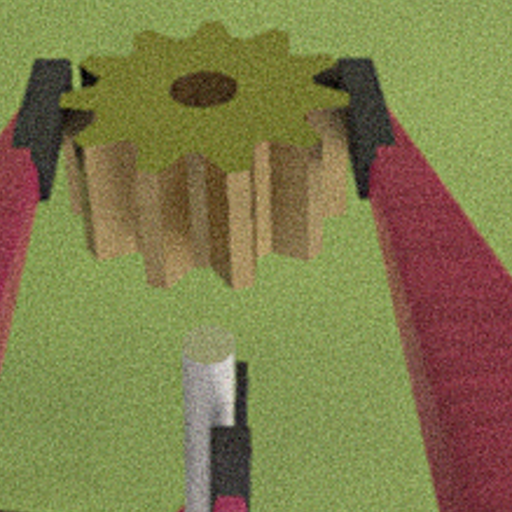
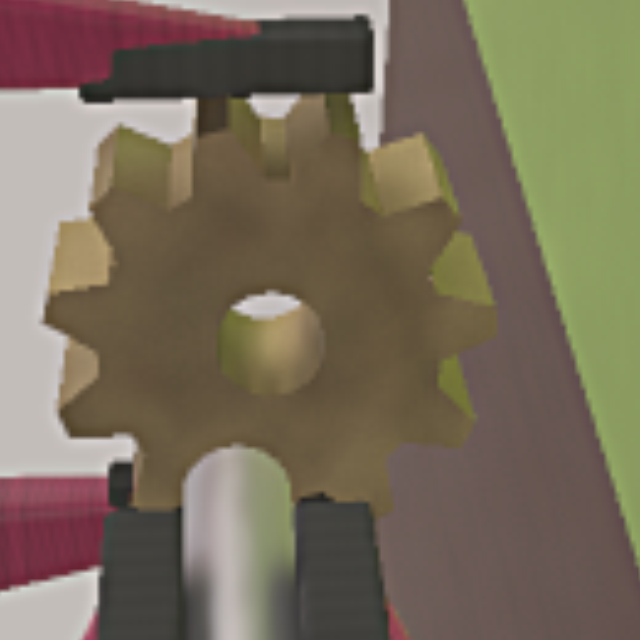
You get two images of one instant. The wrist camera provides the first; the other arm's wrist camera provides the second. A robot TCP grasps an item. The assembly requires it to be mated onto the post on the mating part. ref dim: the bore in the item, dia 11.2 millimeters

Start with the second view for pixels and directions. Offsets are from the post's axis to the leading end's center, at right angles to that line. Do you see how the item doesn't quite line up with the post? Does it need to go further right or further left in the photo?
It needs to go further left.
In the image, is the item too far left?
No
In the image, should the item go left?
Yes
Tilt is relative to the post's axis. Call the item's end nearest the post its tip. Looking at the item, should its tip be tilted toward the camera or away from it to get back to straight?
away
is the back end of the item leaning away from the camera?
yes
